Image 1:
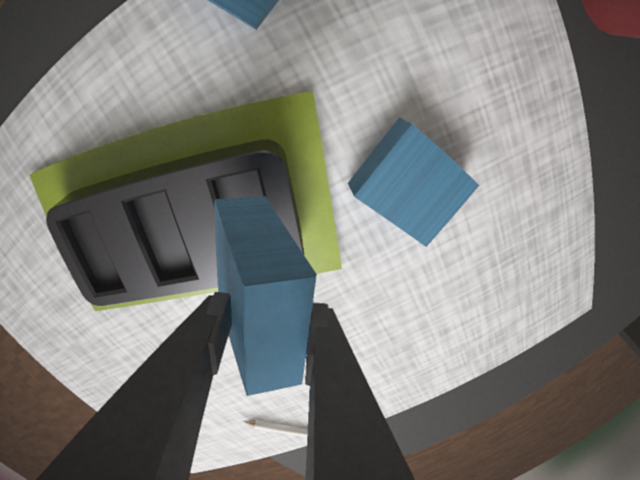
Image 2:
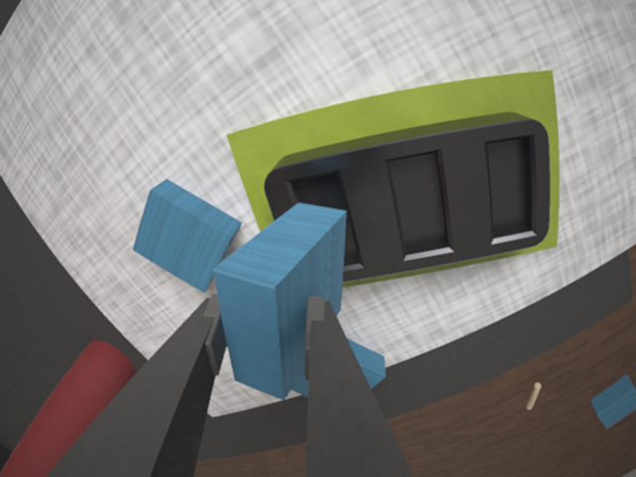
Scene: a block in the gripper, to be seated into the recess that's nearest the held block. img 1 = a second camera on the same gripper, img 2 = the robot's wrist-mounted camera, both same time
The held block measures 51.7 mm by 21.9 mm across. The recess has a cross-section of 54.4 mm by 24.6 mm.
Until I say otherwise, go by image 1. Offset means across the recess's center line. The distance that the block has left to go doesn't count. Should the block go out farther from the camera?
Yes

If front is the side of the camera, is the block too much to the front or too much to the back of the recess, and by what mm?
Too much to the front, 2 mm.

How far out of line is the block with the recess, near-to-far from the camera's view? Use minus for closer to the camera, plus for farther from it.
-2 mm

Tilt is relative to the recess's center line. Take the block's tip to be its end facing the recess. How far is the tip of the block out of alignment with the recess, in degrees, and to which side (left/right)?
17 degrees, left

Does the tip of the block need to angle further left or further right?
Further right

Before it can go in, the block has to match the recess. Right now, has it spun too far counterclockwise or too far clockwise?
clockwise

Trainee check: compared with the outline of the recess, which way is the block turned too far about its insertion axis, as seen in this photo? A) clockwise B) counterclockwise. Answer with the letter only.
A
